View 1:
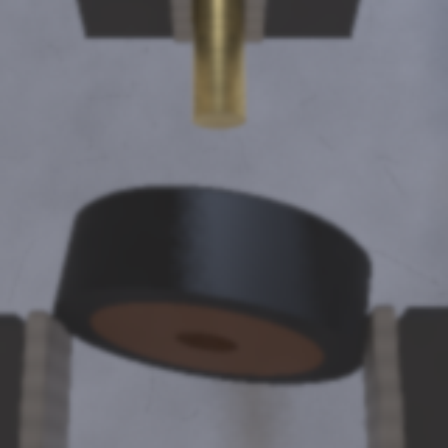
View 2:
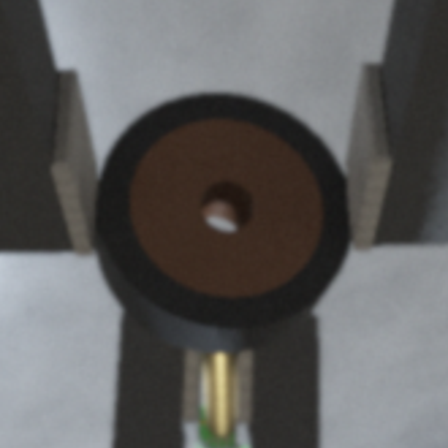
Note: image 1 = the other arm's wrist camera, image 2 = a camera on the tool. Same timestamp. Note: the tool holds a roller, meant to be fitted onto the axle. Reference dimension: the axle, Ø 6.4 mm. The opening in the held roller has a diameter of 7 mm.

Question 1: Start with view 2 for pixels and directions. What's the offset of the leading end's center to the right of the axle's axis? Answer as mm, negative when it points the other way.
0
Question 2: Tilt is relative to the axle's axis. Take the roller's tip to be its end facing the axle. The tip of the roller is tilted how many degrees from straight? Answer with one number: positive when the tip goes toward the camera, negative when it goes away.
-10°
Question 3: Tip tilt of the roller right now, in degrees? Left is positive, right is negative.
+9°
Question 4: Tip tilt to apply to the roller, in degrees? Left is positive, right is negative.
-9°
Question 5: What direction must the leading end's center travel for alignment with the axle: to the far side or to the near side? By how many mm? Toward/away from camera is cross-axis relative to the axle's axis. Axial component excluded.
1 mm to the far side
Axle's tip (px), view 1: (219, 121)
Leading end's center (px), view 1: (222, 245)
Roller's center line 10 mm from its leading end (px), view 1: (208, 331)
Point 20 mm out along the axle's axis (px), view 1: (220, 289)
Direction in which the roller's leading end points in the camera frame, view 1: [0.15, -0.88, 0.45]
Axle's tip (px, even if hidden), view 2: (218, 288)
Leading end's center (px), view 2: (215, 240)
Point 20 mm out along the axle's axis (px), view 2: (216, 213)
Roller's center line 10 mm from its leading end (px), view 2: (226, 209)
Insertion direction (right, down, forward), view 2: [0.00, 0.48, 0.88]
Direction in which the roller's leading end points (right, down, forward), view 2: [-0.16, 0.33, 0.93]
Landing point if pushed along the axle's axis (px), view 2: (216, 295)
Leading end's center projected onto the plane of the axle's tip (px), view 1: (221, 117)
